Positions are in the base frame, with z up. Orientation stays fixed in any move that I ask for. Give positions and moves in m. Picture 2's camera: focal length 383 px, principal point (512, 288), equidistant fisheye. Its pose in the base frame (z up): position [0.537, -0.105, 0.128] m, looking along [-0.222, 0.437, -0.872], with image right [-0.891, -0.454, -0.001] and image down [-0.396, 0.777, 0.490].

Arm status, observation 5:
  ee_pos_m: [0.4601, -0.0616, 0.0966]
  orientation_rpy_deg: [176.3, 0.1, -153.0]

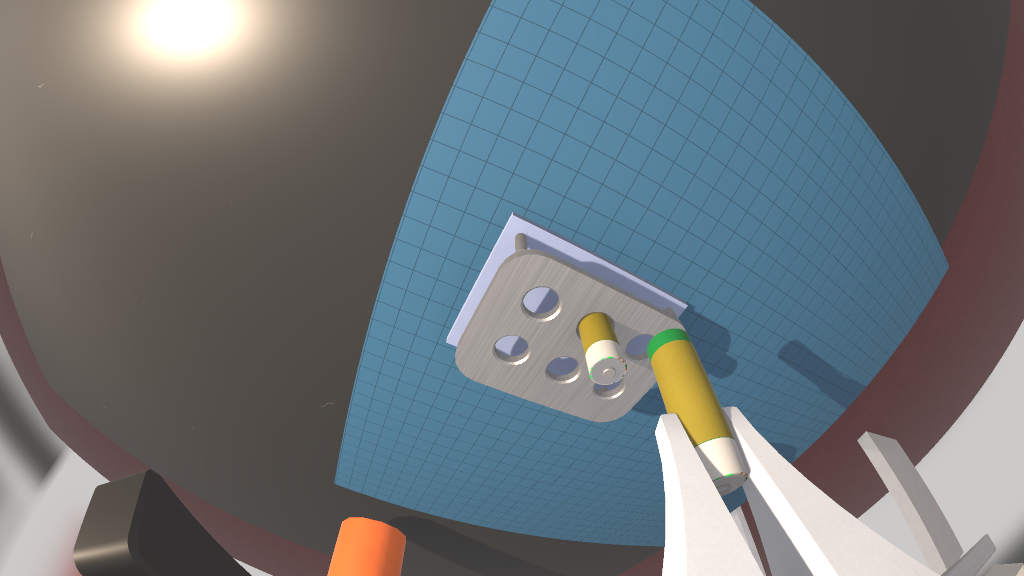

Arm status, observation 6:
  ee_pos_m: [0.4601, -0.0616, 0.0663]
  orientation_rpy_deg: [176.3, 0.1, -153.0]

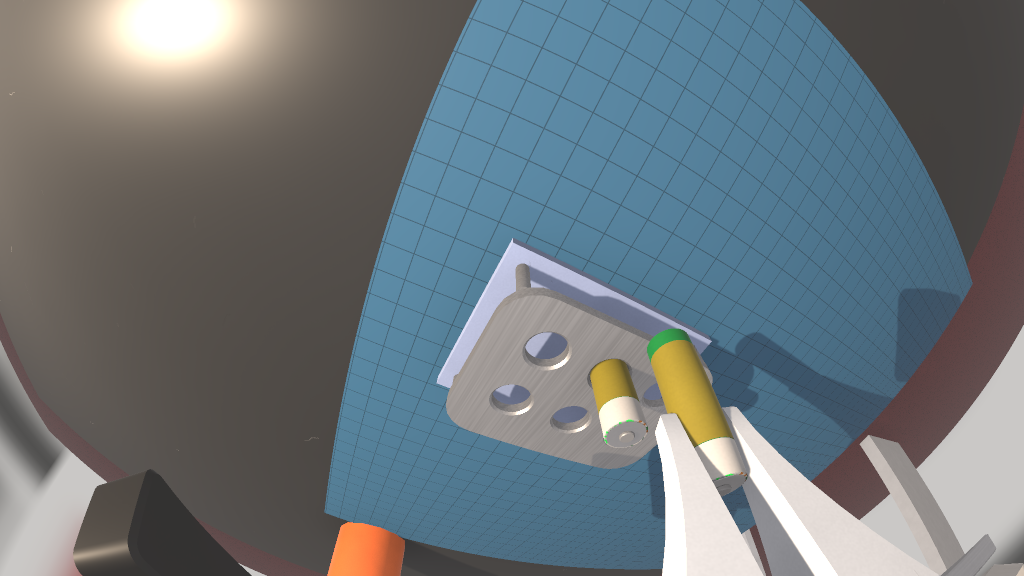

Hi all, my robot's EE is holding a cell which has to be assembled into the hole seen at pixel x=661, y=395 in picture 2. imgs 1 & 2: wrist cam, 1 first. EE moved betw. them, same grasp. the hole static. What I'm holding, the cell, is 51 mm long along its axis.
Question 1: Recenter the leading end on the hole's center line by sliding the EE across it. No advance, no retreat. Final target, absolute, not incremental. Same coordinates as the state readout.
[0.4349, -0.0351, 0.0663]
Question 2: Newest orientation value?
[176.3, 0.1, -153.0]
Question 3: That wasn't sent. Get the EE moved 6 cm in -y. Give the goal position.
[0.4601, -0.1216, 0.0663]
